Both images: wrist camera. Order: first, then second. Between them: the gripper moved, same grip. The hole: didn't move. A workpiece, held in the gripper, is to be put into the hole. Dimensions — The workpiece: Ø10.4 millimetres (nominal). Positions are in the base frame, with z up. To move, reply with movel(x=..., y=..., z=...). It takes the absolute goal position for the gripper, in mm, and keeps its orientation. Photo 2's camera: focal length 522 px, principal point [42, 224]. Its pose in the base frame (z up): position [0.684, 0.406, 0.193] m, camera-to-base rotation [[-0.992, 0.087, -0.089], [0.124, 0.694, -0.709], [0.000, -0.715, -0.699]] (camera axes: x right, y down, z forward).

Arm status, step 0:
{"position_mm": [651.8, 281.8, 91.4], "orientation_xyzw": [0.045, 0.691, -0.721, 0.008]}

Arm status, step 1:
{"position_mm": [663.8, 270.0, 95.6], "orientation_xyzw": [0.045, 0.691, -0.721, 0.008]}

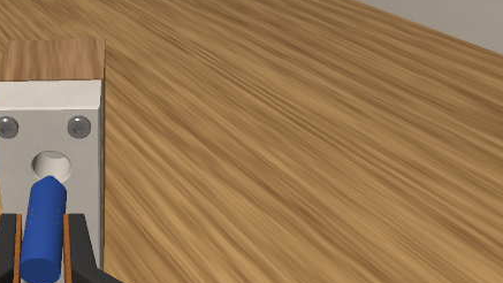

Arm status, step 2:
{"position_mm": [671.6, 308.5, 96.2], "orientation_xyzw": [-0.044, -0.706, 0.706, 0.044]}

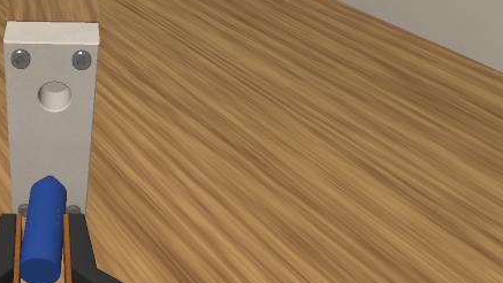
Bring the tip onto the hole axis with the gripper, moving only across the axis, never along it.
movel(x=671.4, y=308.5, z=98.7)
